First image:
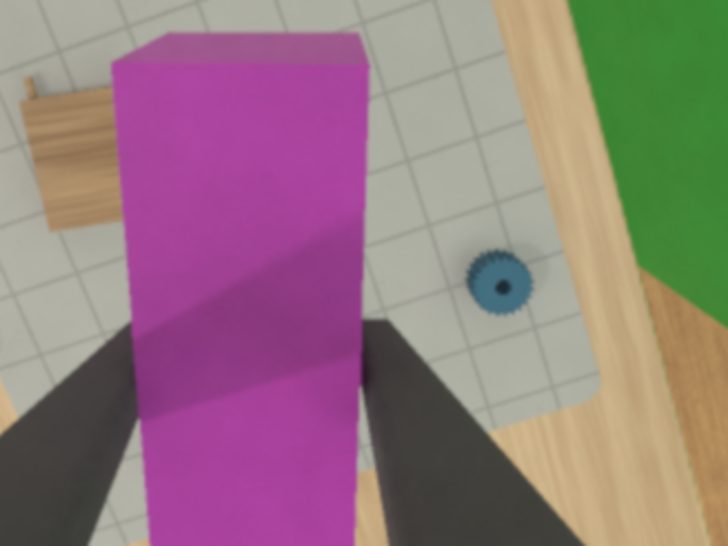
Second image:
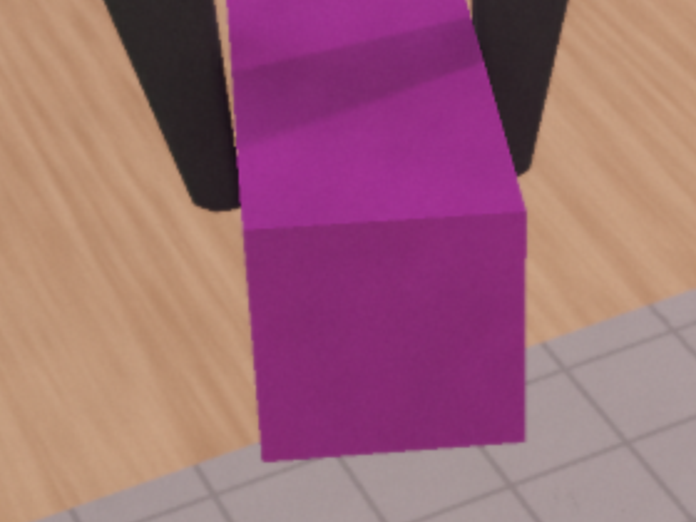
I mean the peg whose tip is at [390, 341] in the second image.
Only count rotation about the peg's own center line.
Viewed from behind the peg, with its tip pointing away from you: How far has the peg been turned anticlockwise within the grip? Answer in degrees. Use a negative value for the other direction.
3
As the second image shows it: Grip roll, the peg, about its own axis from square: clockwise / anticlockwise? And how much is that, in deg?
clockwise, 3°
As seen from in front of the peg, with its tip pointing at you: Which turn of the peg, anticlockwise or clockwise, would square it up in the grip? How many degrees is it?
anticlockwise, 3°
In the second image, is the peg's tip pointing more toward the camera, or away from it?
toward
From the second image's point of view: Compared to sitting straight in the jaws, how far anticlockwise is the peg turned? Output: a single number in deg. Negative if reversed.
-3
